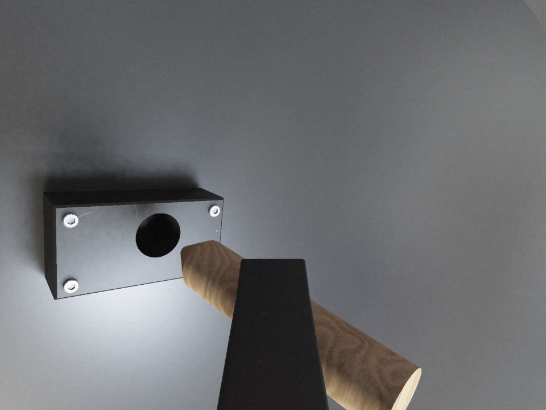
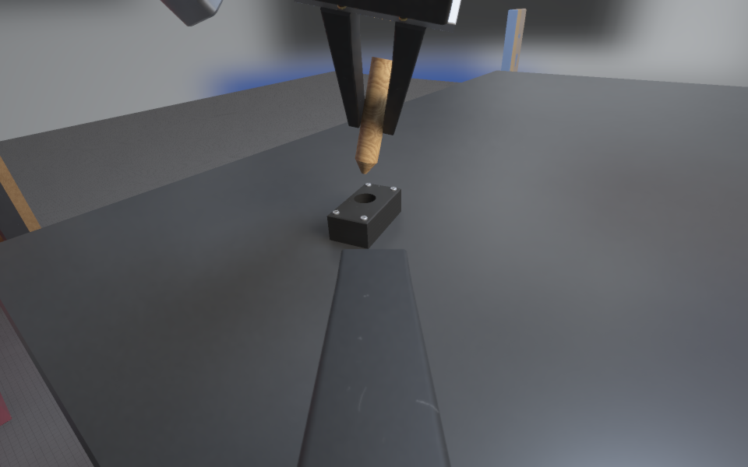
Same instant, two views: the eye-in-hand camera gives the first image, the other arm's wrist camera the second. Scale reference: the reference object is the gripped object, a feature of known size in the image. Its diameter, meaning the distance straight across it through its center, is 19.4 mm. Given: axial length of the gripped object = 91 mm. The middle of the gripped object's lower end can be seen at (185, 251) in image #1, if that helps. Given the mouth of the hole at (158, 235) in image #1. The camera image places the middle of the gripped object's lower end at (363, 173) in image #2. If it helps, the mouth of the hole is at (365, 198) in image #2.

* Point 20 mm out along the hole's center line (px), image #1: (178, 250)
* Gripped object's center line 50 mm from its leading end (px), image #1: (282, 318)
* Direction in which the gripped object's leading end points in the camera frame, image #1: [-0.73, -0.35, 0.58]
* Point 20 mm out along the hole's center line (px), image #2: (363, 177)
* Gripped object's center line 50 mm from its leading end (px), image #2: (374, 113)
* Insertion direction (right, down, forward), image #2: [0.04, 0.85, 0.52]
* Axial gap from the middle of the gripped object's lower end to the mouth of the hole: 23.0 mm
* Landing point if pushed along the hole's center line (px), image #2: (365, 197)
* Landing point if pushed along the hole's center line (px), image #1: (162, 233)

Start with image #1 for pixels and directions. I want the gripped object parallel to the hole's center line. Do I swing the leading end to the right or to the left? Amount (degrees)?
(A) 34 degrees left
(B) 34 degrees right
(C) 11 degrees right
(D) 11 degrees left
C

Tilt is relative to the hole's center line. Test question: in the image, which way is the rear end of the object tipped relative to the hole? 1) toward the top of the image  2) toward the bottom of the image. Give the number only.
2

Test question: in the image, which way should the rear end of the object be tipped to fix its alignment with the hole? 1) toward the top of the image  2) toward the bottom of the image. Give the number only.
1
